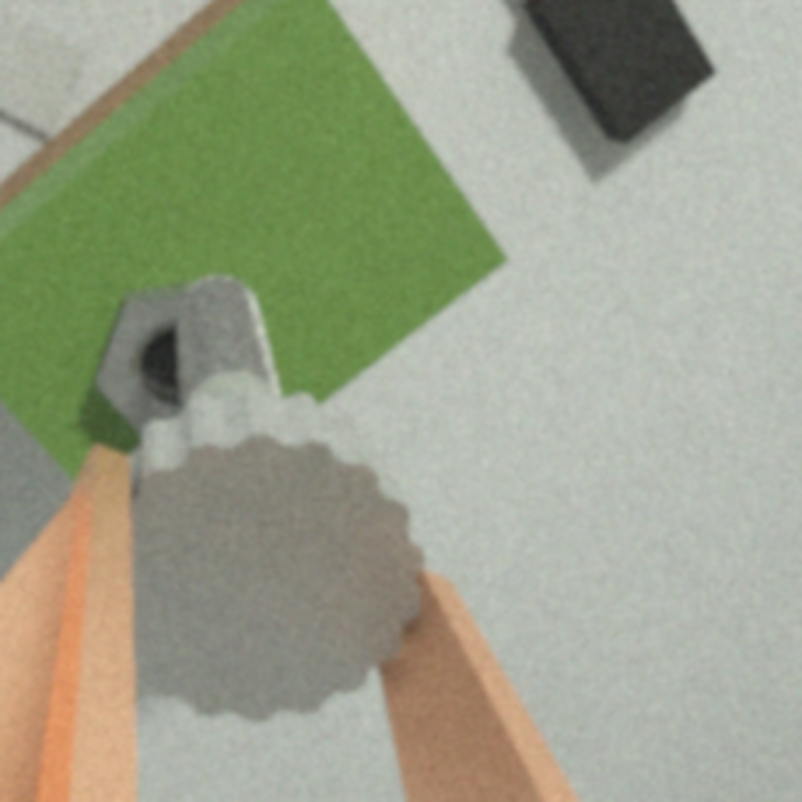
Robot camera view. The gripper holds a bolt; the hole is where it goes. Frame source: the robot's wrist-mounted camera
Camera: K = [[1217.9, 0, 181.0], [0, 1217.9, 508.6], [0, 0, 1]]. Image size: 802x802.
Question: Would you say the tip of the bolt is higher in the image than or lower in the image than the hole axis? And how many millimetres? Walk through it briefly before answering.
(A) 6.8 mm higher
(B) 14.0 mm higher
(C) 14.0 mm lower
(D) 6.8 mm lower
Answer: Tip at (217, 314), hole at (180, 369)
Gap along the axis ≈ 11.9 mm
Pushed straight in, it lands at (211, 300)
Its miss has a component of 68.5 px toward the top of the picture
Scale that way ≈ 4.88 px/mm
Offset = 68.5 / 4.88 = 14.0 mm
Final answer: B

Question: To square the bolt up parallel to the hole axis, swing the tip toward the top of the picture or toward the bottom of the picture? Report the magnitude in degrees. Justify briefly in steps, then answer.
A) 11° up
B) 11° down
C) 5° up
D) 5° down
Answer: Tip at (217, 314)
50 mm back along its center line: (232, 414)
If it were straight, that would be at (246, 389)
The difference has a component of 25.1 px toward the bottom of the picture
At about 6.29 px/mm, that's 25.1 / 6.29 = 4.0 mm
Its tail end leans asin(4.0 / 50) = 5° that way, so its tip points toward the top of the picture
Final answer: D

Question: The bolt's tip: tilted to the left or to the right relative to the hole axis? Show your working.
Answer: Tip at (217, 314)
50 mm back along its center line: (232, 414)
If it were straight, that would be at (246, 389)
The difference has a component of 13.1 px to the left
At about 6.53 px/mm, that's 13.1 / 6.53 = 2.0 mm
Its tail end leans asin(2.0 / 50) = 2° that way, so its tip points to the right
Final answer: Right

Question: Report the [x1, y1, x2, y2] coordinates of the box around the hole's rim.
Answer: [139, 329, 221, 408]

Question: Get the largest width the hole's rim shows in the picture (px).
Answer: 82 px

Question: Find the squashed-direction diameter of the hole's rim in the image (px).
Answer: 79 px

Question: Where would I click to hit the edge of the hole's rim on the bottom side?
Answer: (180, 408)

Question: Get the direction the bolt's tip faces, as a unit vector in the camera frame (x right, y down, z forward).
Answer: [-0.02, -0.45, 0.89]
